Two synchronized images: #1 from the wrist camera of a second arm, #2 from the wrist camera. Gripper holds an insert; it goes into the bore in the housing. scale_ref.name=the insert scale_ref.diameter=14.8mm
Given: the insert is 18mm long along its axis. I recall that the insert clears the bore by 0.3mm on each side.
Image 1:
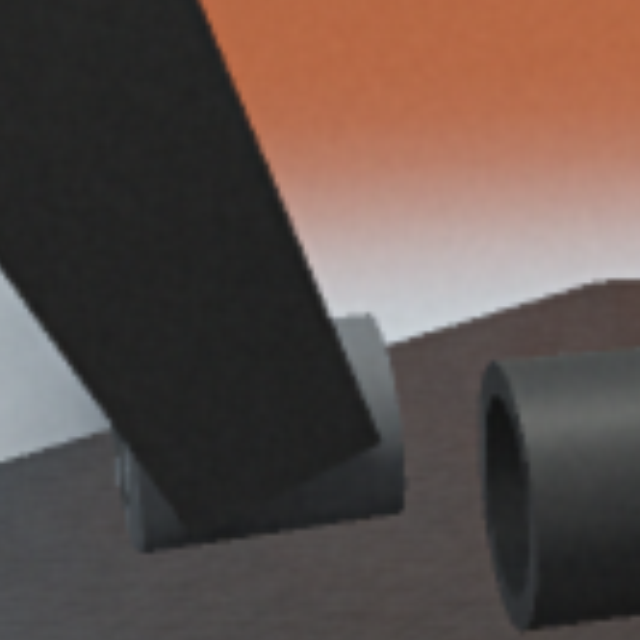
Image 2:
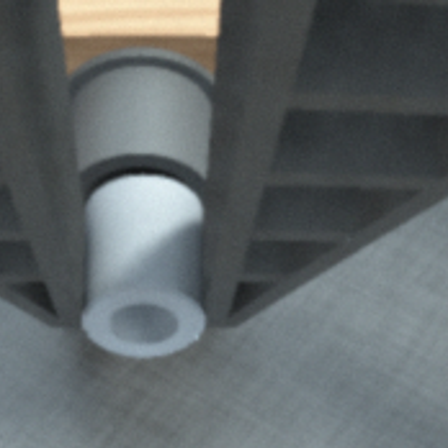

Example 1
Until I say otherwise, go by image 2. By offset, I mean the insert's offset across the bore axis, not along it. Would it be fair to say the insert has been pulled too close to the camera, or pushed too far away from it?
pulled
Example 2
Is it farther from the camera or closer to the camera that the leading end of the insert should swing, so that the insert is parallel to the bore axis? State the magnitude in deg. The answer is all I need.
farther, 2°
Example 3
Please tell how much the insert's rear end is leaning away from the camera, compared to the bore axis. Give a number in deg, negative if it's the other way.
+2
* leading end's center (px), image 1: [383, 413]
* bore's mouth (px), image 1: [506, 496]
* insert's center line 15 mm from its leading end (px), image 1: [162, 444]
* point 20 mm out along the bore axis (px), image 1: [219, 529]
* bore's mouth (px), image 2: [139, 205]
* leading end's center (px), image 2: [144, 213]
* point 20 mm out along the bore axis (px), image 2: [138, 318]
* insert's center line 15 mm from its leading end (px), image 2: [143, 306]
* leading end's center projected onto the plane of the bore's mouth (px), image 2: [144, 168]
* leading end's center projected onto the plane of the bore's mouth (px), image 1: [500, 402]
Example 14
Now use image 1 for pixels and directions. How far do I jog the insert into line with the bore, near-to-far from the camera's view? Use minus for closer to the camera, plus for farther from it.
+1.8 mm
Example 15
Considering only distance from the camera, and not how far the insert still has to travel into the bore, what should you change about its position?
Move it farther from the camera
